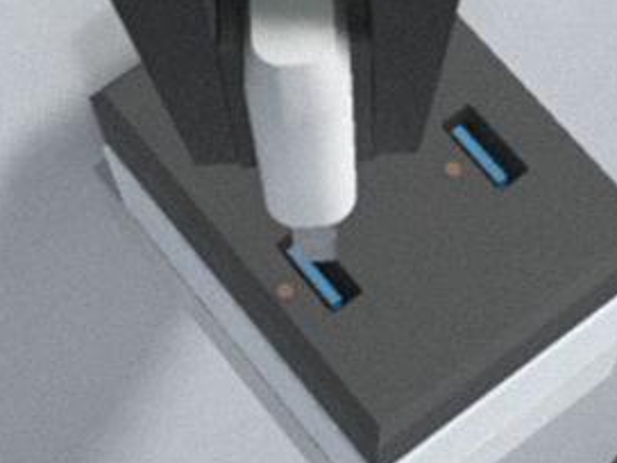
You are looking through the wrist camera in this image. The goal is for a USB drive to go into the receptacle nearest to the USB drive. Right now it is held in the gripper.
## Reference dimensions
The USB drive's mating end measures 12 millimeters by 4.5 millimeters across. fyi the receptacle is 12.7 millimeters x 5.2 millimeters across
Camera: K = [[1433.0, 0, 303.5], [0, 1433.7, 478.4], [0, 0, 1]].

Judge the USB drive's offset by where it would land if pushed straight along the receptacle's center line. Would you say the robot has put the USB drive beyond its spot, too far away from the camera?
No
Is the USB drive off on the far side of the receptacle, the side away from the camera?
No
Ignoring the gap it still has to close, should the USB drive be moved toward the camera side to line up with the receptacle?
No
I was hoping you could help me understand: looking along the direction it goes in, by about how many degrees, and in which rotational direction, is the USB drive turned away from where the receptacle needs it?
35.0° clockwise
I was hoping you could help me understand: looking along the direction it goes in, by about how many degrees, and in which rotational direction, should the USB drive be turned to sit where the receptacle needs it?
35.0° counterclockwise
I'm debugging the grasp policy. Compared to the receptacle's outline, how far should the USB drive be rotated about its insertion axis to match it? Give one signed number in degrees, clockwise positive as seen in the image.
-35.0°
